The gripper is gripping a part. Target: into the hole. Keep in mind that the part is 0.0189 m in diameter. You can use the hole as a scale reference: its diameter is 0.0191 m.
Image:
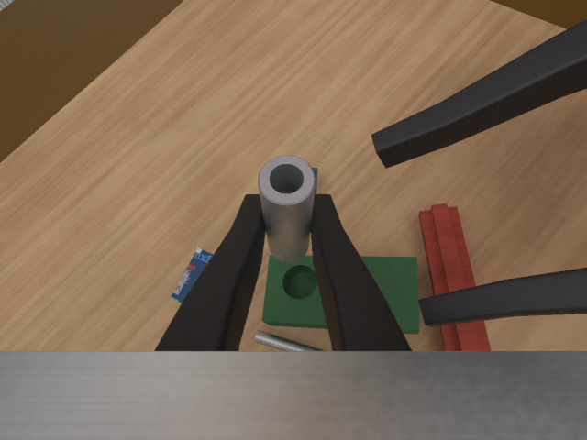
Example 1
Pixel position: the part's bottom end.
(288, 242)

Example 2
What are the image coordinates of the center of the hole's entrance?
(299, 281)

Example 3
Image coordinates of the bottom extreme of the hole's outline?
(299, 299)

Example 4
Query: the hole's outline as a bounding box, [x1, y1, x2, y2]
[282, 264, 316, 299]

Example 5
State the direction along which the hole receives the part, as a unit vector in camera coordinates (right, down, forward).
[0.23, 0.39, 0.89]

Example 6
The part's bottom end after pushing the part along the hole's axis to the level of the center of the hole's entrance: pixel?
(305, 266)

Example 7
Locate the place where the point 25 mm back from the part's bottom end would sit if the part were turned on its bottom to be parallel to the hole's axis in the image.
(273, 221)

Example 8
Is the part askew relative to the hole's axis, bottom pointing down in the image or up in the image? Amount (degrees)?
0°

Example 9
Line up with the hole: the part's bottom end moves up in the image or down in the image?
down

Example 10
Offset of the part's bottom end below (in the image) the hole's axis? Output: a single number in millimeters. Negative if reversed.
-8.2

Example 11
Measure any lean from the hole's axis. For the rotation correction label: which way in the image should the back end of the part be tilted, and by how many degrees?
Left, 13°

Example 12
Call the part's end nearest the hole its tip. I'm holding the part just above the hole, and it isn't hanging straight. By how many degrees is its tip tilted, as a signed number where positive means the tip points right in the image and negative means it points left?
-13°
